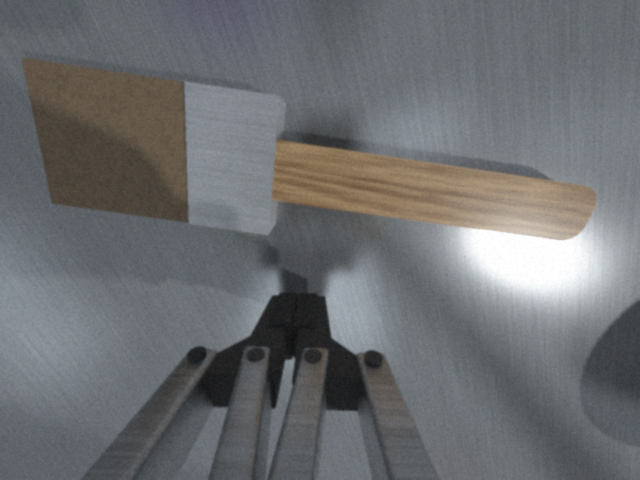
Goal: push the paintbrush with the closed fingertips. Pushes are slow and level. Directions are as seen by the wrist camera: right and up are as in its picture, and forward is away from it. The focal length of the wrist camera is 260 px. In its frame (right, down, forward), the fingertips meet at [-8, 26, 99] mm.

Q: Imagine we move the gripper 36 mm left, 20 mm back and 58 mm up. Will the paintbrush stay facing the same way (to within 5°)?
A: No.

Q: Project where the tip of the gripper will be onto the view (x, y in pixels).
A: [176, 135]

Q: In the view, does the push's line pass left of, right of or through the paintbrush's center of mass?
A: Left of it

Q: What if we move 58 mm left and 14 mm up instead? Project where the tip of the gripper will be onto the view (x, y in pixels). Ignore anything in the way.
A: [147, 271]

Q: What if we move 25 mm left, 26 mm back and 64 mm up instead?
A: [203, 106]
